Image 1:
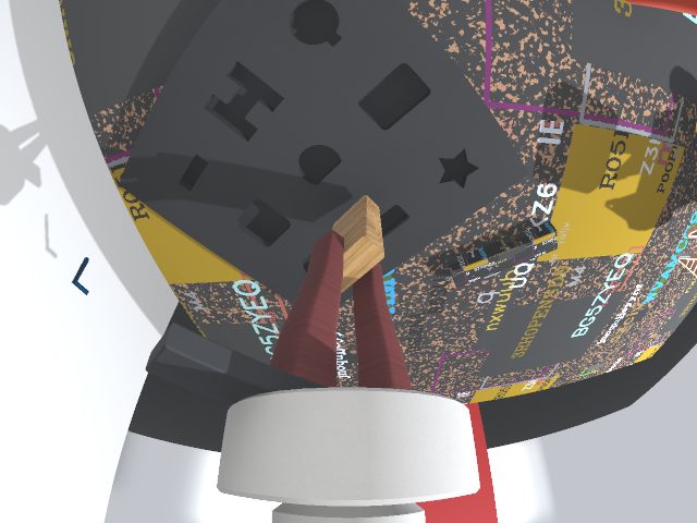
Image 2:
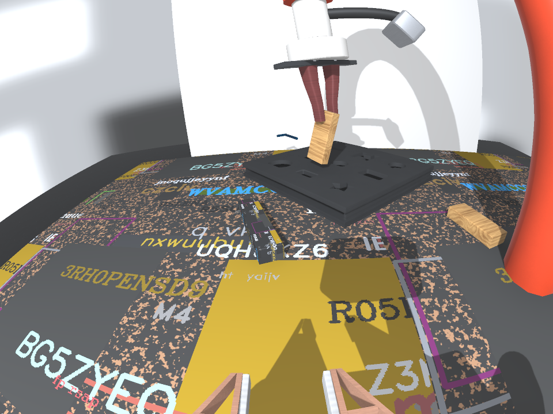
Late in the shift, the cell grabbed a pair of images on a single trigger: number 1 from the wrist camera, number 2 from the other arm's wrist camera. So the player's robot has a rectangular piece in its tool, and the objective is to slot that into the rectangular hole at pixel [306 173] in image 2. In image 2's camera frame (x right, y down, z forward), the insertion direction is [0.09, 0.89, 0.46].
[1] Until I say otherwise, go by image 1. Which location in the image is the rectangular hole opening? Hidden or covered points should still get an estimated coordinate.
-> (386, 224)

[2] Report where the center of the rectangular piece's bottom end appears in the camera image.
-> (356, 216)

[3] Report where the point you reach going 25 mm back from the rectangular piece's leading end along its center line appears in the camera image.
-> (354, 232)

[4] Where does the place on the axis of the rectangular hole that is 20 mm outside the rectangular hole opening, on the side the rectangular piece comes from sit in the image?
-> (388, 242)

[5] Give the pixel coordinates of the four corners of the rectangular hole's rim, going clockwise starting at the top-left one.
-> (363, 230), (396, 204), (409, 217), (376, 241)

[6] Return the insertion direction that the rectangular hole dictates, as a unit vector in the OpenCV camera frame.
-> [0.01, -0.66, 0.75]

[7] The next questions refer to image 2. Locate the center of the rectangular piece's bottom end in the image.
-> (317, 160)

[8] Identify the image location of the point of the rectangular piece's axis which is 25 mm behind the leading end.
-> (321, 141)

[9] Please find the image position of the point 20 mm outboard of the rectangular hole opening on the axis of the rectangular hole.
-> (305, 157)

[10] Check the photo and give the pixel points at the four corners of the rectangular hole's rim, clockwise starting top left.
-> (295, 171), (303, 169), (318, 174), (310, 177)

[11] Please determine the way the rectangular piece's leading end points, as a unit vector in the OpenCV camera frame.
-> [-0.17, 0.87, 0.46]

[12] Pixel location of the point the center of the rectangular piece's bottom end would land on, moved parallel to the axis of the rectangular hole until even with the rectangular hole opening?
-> (317, 168)

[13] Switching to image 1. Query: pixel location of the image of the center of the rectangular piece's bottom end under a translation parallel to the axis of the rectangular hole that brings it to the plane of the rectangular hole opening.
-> (355, 207)

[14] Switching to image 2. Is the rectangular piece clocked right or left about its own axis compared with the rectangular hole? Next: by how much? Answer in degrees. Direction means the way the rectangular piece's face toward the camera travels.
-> 0.5° right

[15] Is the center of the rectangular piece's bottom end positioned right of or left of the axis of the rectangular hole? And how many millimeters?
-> 13.6 mm right

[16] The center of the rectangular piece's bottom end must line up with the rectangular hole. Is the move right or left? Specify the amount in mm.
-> 13.6 mm left

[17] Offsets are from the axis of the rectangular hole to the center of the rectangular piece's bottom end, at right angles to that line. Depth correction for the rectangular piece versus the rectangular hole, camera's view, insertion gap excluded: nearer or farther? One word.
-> nearer

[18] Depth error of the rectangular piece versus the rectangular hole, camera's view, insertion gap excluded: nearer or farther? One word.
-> farther

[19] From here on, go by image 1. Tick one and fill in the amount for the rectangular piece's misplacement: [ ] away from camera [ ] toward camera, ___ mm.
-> Toward camera, 14.4 mm

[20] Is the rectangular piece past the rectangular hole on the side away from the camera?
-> No
